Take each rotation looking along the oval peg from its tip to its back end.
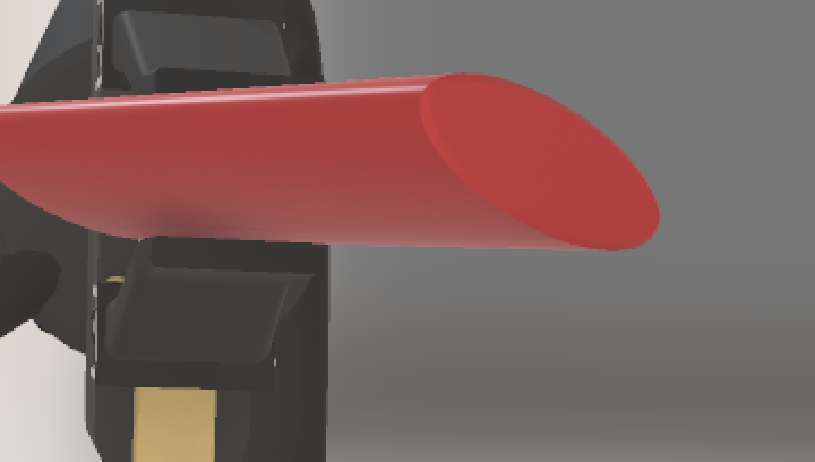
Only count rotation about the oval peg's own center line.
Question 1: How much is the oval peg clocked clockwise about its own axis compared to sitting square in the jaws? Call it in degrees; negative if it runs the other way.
17
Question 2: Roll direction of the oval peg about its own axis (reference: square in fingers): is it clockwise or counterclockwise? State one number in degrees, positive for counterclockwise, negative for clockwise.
-17
